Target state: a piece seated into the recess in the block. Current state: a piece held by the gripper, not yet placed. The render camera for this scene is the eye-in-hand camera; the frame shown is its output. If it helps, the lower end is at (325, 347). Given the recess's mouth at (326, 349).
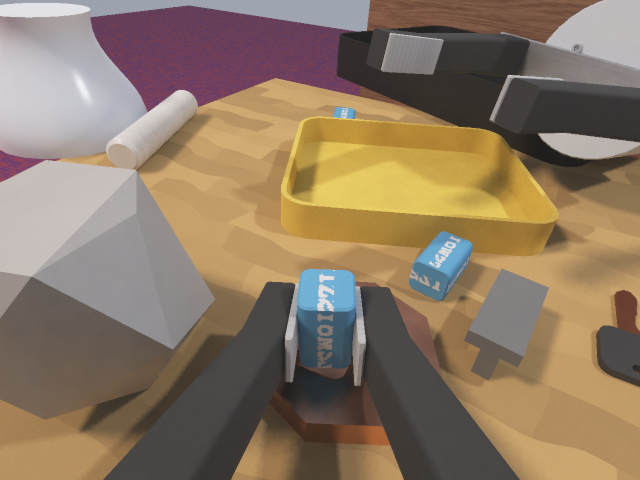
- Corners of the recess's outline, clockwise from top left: (313, 322), (359, 339), (341, 379), (291, 359)
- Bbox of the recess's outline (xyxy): [291, 322, 359, 379]
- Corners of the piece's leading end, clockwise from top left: (304, 328), (348, 329), (348, 368), (300, 366)
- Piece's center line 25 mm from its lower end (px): (326, 289)
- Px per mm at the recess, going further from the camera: 2.6
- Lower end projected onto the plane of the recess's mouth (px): (325, 351)
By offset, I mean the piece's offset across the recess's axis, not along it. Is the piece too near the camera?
Yes
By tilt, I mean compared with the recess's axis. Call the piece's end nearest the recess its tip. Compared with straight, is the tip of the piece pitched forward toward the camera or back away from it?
The tip is pitched back away from the camera.
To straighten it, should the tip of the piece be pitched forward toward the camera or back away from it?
The tip should be pitched forward toward the camera.
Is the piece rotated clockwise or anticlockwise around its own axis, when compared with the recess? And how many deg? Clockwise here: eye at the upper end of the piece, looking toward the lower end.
Anticlockwise, 21°
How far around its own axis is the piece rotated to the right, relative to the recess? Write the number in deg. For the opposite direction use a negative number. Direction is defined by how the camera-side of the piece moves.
21
